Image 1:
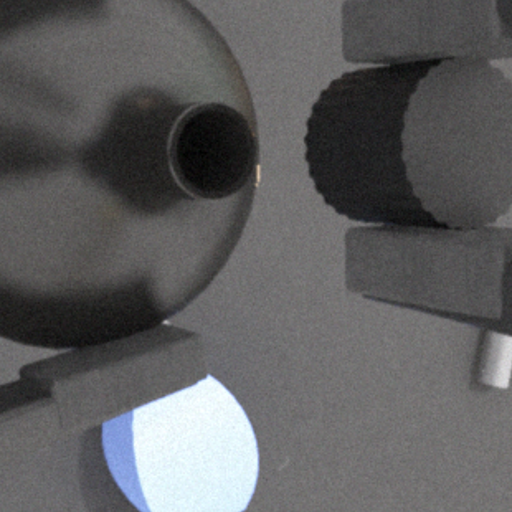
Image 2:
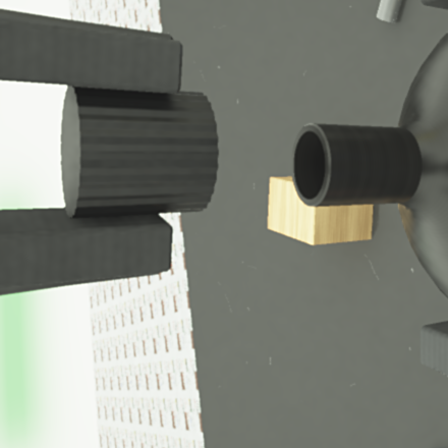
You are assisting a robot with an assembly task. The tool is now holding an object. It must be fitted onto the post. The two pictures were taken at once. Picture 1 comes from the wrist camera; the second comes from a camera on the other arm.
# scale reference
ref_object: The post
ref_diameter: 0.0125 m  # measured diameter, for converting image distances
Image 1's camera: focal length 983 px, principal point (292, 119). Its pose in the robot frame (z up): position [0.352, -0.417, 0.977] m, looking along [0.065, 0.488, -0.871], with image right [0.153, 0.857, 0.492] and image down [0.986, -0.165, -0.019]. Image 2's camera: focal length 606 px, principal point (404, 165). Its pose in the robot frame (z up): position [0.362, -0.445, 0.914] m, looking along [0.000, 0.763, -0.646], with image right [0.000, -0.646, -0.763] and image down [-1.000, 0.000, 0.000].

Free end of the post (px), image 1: (213, 151)
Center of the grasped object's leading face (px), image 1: (367, 145)
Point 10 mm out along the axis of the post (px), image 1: (255, 150)
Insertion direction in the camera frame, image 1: [-0.55, 0.03, 0.83]
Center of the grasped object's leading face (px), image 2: (197, 151)
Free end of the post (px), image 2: (308, 165)
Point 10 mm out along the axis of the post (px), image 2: (243, 165)
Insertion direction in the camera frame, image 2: [0.81, 0.00, 0.59]
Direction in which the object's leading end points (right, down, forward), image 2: [0.80, -0.01, 0.59]
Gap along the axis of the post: 11.6 mm
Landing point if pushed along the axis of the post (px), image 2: (267, 152)
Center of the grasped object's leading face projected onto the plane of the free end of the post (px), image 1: (313, 146)
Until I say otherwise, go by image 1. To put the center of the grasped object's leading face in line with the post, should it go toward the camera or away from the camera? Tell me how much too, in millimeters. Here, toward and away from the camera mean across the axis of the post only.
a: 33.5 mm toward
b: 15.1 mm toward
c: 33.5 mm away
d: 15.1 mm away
b
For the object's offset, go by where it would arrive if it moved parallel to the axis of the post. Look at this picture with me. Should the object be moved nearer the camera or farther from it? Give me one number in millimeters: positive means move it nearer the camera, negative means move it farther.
+15.1 mm
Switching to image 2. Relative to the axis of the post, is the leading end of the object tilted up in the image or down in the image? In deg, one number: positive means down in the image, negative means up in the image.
0
